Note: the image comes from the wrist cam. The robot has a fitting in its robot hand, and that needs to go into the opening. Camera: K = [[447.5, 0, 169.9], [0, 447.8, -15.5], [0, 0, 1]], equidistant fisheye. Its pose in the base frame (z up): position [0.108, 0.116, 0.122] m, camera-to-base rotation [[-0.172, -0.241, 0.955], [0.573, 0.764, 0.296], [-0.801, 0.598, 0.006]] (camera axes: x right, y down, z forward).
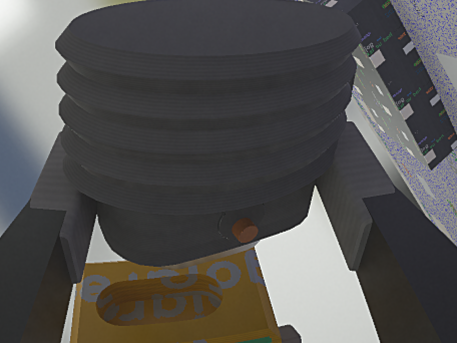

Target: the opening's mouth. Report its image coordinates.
(158, 299)
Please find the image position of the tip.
(203, 241)
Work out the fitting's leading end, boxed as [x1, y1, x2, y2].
[142, 215, 260, 269]
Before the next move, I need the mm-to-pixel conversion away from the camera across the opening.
3.3
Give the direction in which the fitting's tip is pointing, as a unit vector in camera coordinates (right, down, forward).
[-0.04, 0.98, 0.19]
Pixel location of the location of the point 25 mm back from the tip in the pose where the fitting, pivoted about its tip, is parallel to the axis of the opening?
(193, 156)
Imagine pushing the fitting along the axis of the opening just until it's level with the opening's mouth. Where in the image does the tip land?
(207, 276)
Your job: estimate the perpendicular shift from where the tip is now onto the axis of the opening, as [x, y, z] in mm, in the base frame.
[-4.0, -6.0, 11.0]
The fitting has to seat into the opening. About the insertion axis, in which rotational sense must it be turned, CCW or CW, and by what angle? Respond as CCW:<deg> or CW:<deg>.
CW:18
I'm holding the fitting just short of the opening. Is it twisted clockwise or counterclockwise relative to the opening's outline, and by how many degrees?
Counterclockwise, 18 degrees.
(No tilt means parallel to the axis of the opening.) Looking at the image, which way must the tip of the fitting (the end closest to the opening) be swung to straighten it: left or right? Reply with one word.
right
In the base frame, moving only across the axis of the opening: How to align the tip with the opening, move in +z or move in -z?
+z
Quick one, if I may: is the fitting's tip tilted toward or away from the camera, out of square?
Toward
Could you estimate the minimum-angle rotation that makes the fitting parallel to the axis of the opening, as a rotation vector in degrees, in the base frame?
[-9, 1, -2]
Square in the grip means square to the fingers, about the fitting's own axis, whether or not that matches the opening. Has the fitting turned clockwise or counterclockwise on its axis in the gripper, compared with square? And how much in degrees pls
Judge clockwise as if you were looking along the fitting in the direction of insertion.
23 degrees counterclockwise
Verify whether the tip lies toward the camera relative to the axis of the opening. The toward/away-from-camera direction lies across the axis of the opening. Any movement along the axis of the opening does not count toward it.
No
